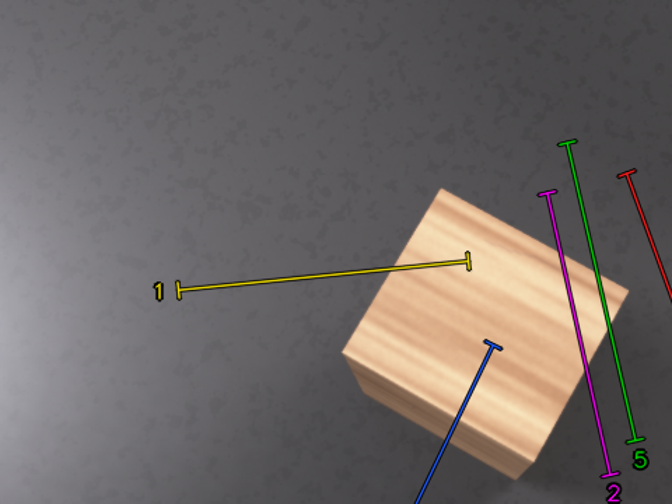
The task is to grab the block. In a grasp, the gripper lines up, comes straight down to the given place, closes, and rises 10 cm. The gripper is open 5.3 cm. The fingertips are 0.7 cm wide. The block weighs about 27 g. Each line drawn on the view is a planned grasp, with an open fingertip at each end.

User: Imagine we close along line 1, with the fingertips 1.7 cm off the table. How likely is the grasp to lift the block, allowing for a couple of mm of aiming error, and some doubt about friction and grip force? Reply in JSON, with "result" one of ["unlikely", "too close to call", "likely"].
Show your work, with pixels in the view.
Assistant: Open fingertips: (178, 290) and (468, 261)
Way in: a finger hits the block at (475, 238).
Answer: {"result": "unlikely"}
